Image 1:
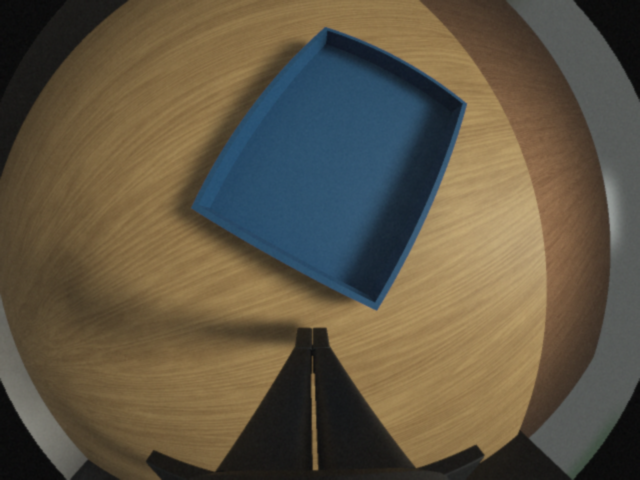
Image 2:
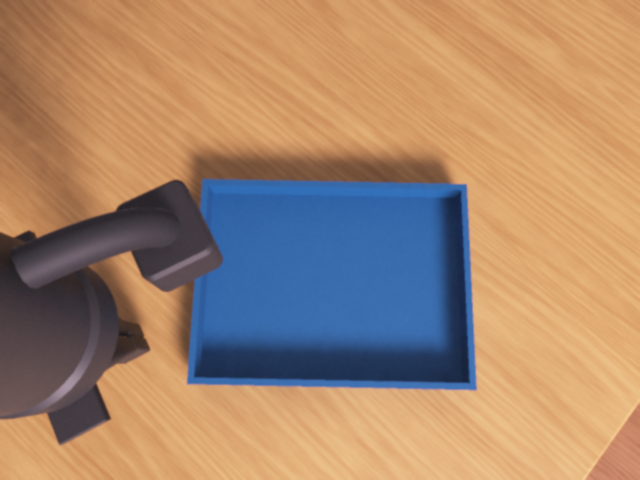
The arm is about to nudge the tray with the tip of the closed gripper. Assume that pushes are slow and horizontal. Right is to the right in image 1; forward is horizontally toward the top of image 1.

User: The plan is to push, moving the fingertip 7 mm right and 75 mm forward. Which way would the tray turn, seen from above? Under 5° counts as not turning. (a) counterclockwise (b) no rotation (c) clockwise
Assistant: b

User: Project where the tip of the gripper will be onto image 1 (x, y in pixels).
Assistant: (322, 222)
